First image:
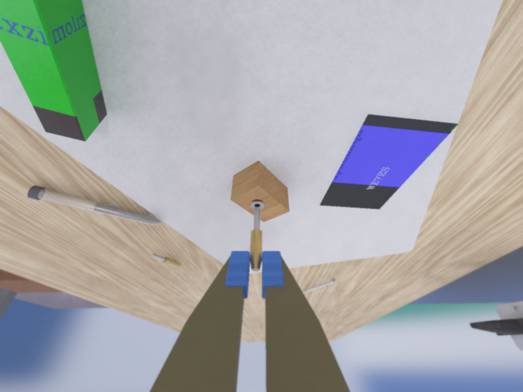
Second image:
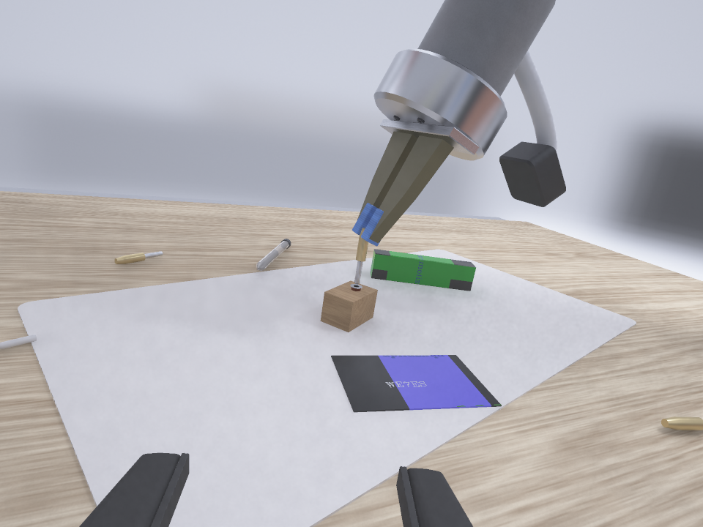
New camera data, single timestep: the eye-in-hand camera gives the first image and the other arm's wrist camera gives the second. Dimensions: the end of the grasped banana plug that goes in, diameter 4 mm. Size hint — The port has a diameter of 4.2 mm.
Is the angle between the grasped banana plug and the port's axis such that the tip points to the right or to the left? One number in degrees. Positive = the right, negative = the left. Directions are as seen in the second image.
0
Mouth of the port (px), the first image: (257, 205)
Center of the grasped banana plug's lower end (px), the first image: (257, 208)
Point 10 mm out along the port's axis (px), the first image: (257, 218)
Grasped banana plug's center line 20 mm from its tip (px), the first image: (256, 235)
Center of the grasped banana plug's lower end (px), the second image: (356, 283)
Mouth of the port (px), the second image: (356, 286)
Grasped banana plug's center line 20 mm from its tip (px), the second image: (361, 257)
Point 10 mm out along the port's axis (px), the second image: (358, 273)
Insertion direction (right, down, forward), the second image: [-0.15, 0.94, 0.30]
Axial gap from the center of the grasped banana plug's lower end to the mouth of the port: 2.2 mm
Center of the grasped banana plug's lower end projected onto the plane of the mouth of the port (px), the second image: (356, 286)
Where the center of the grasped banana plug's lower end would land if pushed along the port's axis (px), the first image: (257, 205)

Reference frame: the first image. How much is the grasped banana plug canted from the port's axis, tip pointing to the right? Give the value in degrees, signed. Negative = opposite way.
0
